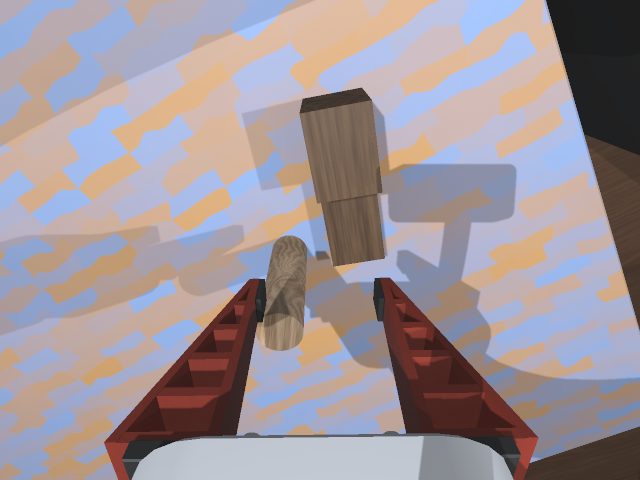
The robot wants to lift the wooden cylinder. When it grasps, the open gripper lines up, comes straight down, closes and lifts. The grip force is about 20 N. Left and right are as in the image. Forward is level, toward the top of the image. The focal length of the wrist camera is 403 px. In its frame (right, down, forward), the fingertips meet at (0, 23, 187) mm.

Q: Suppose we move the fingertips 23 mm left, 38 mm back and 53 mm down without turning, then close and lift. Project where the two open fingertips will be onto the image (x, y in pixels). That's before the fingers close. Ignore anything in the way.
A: (241, 292) and (322, 291)

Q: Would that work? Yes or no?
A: Yes

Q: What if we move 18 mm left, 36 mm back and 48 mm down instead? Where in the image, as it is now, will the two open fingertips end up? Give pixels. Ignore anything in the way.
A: (248, 295) and (330, 294)

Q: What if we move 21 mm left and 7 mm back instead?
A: (222, 302) and (328, 300)
